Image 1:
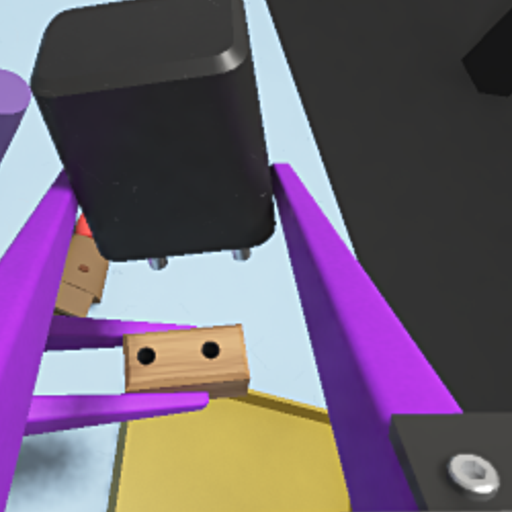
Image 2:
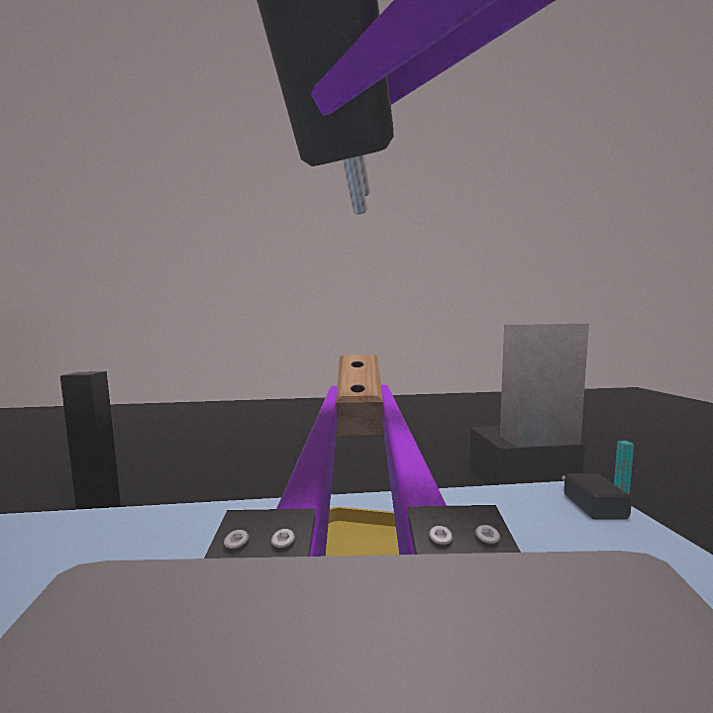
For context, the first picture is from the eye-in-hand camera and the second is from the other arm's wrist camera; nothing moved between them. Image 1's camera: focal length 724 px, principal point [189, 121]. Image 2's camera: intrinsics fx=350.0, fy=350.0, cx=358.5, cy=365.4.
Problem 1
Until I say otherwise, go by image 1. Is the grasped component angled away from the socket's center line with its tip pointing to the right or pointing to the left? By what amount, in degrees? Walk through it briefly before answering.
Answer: Tip at [200, 259]
50 mm back along its center line: [152, 88]
If it were straight, that would be at [209, 120]
The difference has a component of 59.1 px to the left
At about 5.66 px/mm, that's 59.1 / 5.66 = 10.4 mm
Its back end leans asin(10.4 / 50) = 12° that way, so its tip points to the right
Answer: Right, 12 deg
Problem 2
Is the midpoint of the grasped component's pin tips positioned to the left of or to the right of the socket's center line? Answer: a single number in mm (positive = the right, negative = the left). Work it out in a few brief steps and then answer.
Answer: Tip at [200, 259], socket at [178, 352]
Gap along the axis ≈ 61.9 mm
Pushed straight in, it lands at [193, 360]
Its miss has a component of 15.2 px to the right
Scale that way ≈ 3.41 px/mm
Offset = 15.2 / 3.41 = 4.5 mm
Answer: 4.5
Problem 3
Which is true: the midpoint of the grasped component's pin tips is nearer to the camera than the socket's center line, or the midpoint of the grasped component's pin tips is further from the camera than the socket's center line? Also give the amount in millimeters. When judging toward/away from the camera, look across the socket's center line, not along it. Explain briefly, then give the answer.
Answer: Image 1: tip at [200, 259], socket at [178, 352]
Image 2: tip at [362, 203], socket at [357, 375]
Let g be the gap along the axis, d the offset away from image 1's camera, and s the offset to the right in image 1
s ≈ 4.5 mm
In image 1 it looks 20.2 mm out along the axis: 0.36 g + 0.93 d - 0.03 s = 20.2
In image 2 it looks 55.6 mm out along the axis: 0.86 g + 0.08 d + 0.5 s = 55.6
Solving: g = 62.2 mm, d = -2.2 mm
Answer: Nearer, 2.2 mm
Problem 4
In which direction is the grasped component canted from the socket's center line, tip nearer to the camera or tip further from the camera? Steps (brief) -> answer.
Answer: Tip at [200, 259]
50 mm back along its center line: [152, 88]
If it were straight, that would be at [209, 120]
The difference has a component of 35.5 px further from the camera
At about 4.32 px/mm, that's 35.5 / 4.32 = 8.2 mm
Its back end leans asin(8.2 / 50) = 9° that way, so its tip points nearer to the camera
Answer: Nearer
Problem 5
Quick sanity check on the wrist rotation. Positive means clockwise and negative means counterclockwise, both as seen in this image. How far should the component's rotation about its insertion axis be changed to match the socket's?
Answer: -6°
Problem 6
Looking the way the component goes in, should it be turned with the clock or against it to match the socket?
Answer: Against it
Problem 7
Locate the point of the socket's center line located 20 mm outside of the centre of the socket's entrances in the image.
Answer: [179, 325]
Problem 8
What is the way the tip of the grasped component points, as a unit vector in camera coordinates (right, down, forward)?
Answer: [0.18, 0.74, 0.65]
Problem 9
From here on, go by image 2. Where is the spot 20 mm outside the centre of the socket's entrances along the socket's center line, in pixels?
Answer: [356, 328]
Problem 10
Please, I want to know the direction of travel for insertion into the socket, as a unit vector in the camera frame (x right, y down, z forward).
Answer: [0.02, 0.88, 0.48]
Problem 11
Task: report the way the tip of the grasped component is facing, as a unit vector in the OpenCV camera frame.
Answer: [0.21, 0.76, 0.62]
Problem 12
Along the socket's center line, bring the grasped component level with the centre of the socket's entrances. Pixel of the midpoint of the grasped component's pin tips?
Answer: [364, 370]
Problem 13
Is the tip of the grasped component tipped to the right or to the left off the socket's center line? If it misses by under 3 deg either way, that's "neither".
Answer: Right
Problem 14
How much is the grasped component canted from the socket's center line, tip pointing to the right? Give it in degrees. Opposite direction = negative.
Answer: 11
